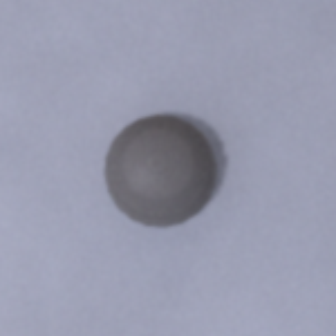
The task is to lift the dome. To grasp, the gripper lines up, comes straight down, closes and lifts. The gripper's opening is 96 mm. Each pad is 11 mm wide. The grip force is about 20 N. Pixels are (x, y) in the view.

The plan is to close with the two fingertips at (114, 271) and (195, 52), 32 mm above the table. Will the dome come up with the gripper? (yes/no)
no
